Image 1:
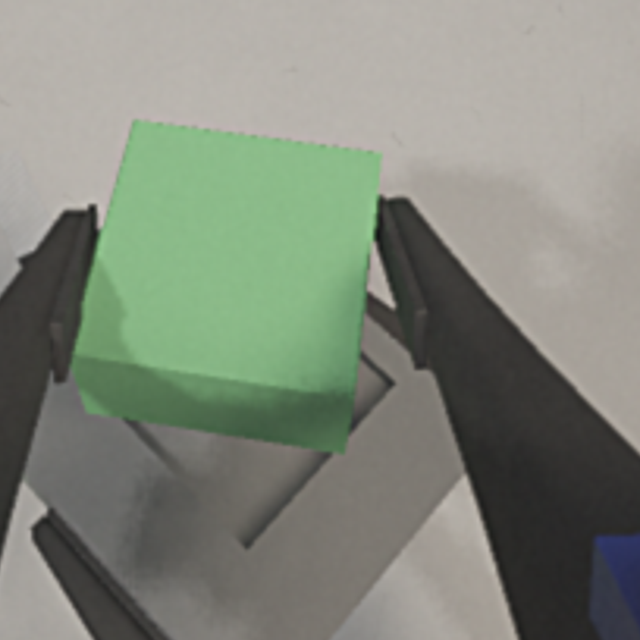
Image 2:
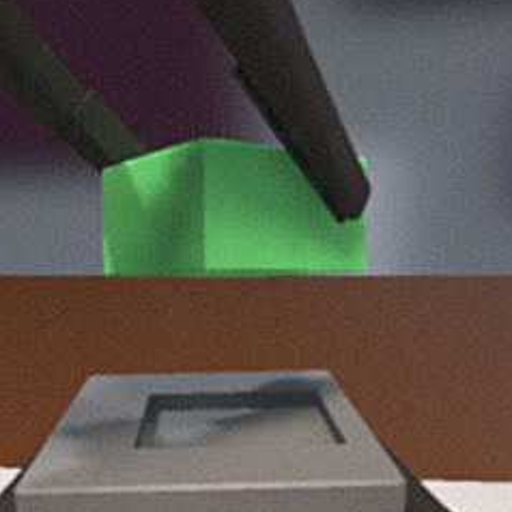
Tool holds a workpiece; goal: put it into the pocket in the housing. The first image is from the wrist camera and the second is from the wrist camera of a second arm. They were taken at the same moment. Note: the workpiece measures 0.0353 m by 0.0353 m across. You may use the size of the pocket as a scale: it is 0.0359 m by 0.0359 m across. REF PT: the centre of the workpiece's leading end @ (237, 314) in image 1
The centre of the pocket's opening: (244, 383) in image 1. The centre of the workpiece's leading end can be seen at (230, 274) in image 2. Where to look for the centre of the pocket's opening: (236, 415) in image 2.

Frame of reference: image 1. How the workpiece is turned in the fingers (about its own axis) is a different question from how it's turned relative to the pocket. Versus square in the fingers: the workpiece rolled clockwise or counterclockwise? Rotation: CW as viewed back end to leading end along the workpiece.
clockwise

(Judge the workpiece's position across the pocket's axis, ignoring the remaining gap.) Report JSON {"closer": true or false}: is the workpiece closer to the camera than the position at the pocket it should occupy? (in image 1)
{"closer": false}

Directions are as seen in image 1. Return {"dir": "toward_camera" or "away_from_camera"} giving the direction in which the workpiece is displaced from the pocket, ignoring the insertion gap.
{"dir": "away_from_camera"}

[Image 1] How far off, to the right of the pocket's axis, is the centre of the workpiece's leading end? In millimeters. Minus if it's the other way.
-3.0

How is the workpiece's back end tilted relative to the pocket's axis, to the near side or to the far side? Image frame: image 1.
far side

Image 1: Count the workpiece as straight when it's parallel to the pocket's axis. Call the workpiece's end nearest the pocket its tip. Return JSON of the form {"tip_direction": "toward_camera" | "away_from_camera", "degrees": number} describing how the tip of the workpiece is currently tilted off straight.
{"tip_direction": "toward_camera", "degrees": 4}

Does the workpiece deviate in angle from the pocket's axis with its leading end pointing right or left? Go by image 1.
right

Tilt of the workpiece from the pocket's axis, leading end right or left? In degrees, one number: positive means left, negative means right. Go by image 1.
-5

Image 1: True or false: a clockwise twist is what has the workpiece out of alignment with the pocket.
False

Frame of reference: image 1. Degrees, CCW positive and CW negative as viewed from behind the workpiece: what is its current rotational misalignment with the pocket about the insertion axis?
34°
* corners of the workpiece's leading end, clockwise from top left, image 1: (147, 196), (368, 227), (342, 452), (91, 411)
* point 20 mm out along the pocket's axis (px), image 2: (234, 312)
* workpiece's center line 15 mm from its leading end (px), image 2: (229, 194)
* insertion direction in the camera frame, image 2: [0.02, 0.98, 0.18]
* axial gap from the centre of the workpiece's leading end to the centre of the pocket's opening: 26.7 mm
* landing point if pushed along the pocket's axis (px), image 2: (233, 411)
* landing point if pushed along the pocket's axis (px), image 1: (227, 371)

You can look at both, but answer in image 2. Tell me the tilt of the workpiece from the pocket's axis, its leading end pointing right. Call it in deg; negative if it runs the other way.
-1
